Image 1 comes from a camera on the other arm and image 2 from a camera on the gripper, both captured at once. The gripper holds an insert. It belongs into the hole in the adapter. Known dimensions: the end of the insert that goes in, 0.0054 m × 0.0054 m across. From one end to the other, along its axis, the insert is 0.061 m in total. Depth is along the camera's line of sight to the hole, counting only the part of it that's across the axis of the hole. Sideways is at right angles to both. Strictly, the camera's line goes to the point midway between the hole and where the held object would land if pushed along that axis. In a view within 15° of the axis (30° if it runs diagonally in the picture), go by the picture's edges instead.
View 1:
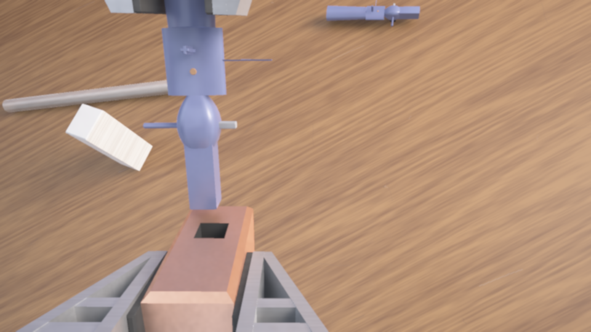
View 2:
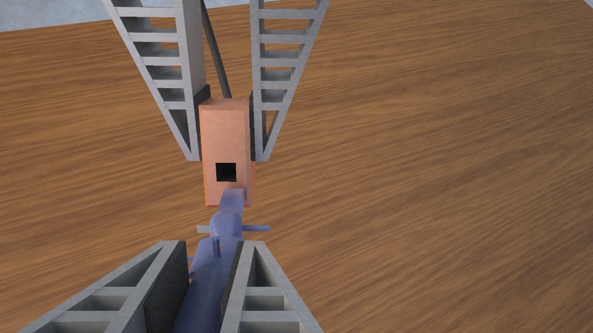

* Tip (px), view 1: [206, 205]
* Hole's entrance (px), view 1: [212, 230]
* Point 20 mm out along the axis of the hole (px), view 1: [204, 131]
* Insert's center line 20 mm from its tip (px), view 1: [198, 108]
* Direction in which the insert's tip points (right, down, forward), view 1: [0.01, 0.96, 0.28]
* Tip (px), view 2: [234, 196]
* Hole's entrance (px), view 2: [226, 172]
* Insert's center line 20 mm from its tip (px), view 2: [224, 235]
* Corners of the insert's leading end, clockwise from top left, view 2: [224, 188], [243, 188], [244, 204], [225, 204]
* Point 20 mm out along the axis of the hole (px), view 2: [212, 198]
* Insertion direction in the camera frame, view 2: [-0.01, -0.32, 0.95]
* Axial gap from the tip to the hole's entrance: 2 mm
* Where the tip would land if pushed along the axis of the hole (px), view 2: [235, 194]
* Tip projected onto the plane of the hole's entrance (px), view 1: [206, 213]

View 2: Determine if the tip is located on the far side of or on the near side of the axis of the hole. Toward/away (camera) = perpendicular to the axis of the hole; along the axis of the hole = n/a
Far side

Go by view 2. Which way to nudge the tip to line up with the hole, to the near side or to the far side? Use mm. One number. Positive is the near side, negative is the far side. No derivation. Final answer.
5

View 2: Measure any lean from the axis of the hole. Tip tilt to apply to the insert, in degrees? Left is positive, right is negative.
-4°

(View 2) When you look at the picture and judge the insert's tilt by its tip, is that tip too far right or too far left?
The tip is too far left.

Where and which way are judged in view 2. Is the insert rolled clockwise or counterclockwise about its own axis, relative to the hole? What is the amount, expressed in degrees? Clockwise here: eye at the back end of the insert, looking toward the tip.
0 degrees

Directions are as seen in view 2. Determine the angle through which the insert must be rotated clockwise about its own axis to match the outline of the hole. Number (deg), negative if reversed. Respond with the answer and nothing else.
0

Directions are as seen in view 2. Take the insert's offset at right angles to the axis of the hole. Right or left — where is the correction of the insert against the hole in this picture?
Left

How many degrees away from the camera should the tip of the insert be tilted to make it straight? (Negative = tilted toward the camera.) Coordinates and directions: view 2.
5°

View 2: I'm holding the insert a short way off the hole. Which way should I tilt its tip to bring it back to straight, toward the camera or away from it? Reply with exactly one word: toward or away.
away
